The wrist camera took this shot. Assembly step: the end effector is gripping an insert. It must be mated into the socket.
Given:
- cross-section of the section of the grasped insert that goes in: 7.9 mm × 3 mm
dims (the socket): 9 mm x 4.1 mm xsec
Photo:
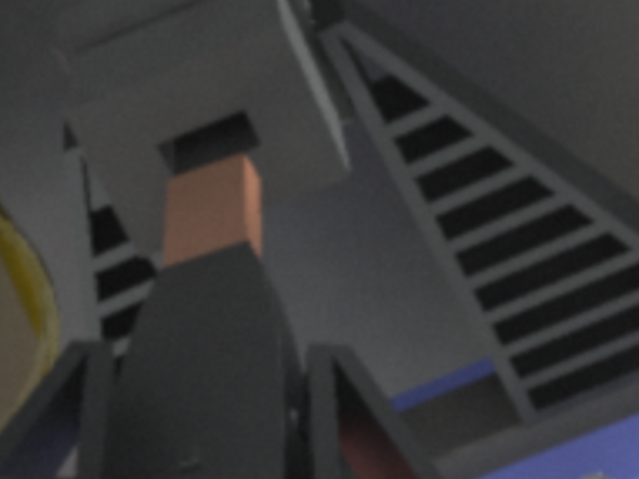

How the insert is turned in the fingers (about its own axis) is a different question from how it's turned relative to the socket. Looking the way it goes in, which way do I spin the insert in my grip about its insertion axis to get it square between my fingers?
Clockwise
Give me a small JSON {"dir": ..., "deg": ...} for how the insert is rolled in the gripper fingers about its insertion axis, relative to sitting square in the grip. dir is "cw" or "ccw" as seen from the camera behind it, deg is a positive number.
{"dir": "ccw", "deg": 25.4}
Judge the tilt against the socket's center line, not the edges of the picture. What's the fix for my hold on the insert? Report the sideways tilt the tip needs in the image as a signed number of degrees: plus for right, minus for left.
-2.3°
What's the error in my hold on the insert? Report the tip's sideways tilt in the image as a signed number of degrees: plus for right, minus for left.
2.3°
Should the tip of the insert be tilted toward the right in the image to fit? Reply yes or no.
no
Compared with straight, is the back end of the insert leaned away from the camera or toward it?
Away from the camera
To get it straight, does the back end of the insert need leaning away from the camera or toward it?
Toward the camera
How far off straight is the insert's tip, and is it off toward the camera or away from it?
11.7°, toward the camera
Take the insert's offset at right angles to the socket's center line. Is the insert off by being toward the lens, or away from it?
Away from the lens, 2 mm.
